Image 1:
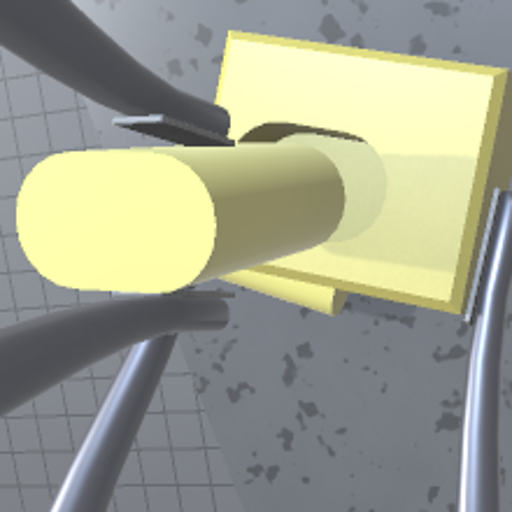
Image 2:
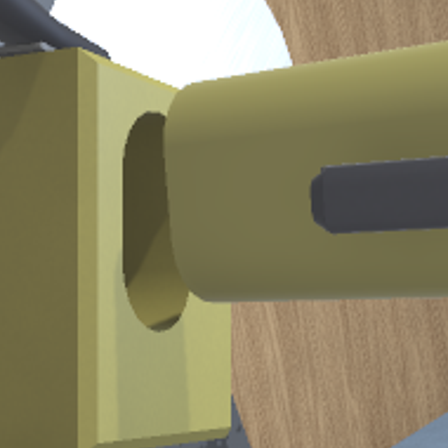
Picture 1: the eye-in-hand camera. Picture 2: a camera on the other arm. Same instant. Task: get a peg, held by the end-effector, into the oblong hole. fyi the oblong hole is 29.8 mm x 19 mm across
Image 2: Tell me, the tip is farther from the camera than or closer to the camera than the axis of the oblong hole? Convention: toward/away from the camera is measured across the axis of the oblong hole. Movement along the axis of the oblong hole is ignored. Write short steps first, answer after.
Image 2: tip at (209, 193), oblong hole at (158, 222)
Image 1: tip at (263, 196), oblong hole at (304, 181)
Let g be the gap along the axis, d the offset away from image 2's camera, and s the offset downward in image 2
s ≈ -3.3 mm
In image 2 it looks 6.7 mm out along the axis: 0.87 g + 0.49 d + 0.01 s = 6.7
In image 1 it looks 4.3 mm across the axis (down is positive): -0.97 d - 0.25 s = 4.3
Solving: g = 9.8 mm, d = -3.6 mm
Answer: Closer

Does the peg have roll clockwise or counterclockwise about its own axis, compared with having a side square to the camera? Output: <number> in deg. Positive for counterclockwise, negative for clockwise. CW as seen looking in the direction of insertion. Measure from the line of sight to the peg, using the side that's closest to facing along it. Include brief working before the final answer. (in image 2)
Across its tip, its midline runs from (200, 82) to (218, 301)
Square to the camera, that would run from (199, 82) to (218, 301)
So it's rolled about 1° clockwise
Answer: -1

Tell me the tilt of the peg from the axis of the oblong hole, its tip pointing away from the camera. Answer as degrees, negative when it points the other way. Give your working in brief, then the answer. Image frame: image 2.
Tip at (209, 193)
10 mm back along its center line: (274, 187)
If it were straight, that would be at (280, 188)
The difference has a component of 5.0 px closer to the camera
At about 3.26 px/mm, that's 5.0 / 3.26 = 1.5 mm
Its tail end leans asin(1.5 / 10) = 9° that way, so its tip points farther from the camera
Answer: 9

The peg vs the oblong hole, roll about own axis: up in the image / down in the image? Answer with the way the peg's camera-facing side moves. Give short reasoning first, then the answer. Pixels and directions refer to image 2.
Across its tip, its midline runs from (200, 82) to (218, 301)
Matched to the oblong hole, that would run from (210, 84) to (208, 301)
So it's rolled about 8° down in the image
Answer: Down

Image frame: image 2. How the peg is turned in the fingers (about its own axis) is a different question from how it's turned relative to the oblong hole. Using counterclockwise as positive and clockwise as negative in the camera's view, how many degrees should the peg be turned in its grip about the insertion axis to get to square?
+3°

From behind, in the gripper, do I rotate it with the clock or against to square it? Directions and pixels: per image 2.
against

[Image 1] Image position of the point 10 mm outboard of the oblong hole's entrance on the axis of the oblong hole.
(283, 175)

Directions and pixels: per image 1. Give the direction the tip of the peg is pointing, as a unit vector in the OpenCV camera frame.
[0.33, -0.13, 0.94]

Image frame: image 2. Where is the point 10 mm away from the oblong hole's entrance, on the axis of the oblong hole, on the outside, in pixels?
(224, 218)

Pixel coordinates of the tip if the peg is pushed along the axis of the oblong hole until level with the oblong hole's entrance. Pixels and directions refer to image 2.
(143, 197)

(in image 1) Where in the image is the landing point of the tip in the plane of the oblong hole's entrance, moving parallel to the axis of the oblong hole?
(284, 201)

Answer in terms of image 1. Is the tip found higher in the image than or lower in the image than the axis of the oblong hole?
Lower

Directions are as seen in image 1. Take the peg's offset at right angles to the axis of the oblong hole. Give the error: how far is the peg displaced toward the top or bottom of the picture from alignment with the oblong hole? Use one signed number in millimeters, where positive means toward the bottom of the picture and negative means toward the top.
+4.3 mm
